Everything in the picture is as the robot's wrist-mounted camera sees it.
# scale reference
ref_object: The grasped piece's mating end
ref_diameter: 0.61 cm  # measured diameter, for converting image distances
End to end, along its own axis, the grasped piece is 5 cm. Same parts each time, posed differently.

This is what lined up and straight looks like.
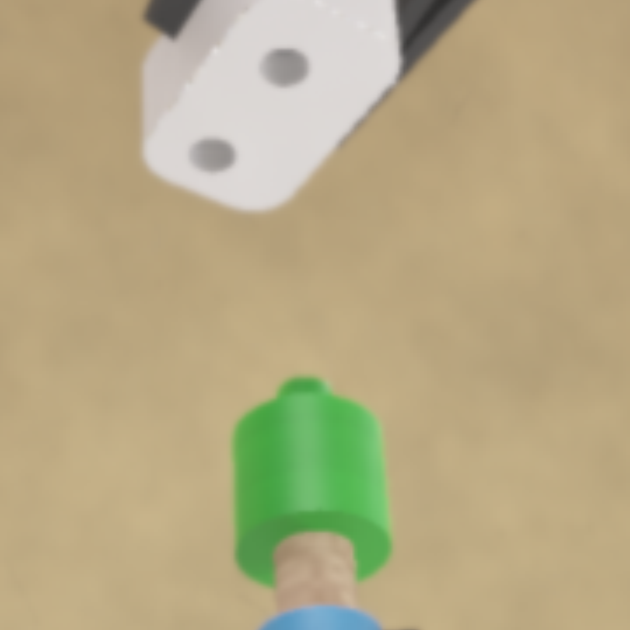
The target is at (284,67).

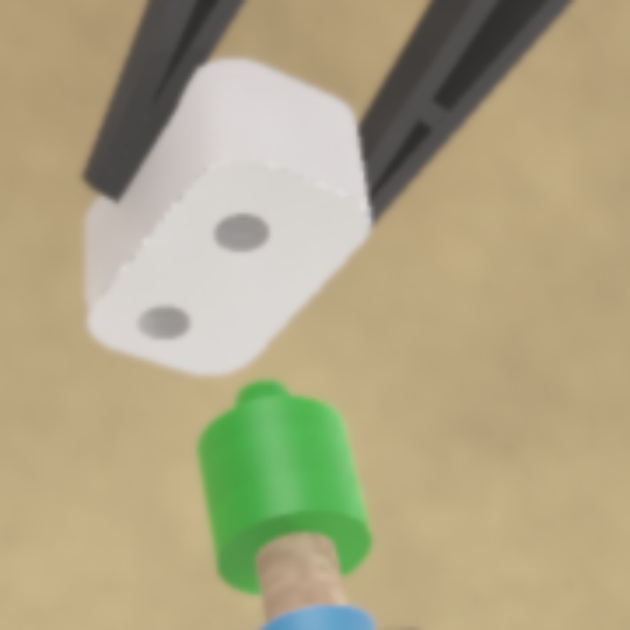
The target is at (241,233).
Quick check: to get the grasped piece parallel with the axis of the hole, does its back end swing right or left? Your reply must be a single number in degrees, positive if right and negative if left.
-5
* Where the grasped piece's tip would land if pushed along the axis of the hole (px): (248,251)
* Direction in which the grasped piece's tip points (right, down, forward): [-0.22, -0.80, 0.55]

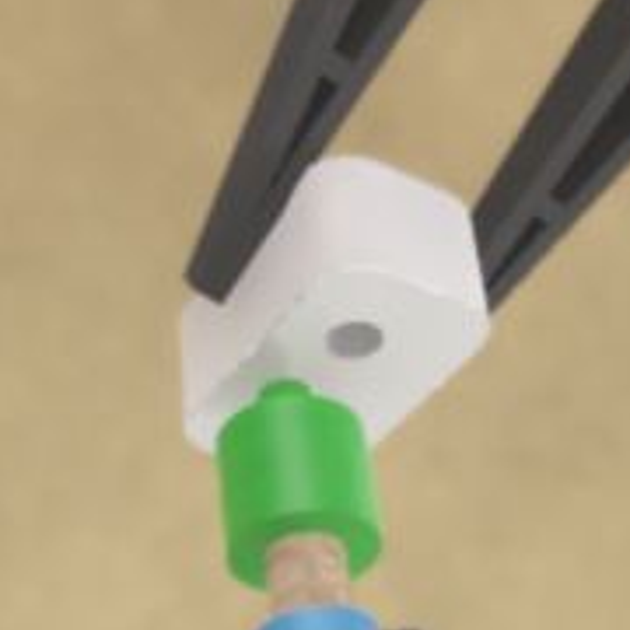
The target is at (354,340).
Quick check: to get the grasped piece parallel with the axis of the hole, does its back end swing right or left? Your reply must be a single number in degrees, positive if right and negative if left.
-2
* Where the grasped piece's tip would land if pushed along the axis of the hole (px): (282,372)
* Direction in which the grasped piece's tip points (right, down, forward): [-0.15, -0.81, 0.57]
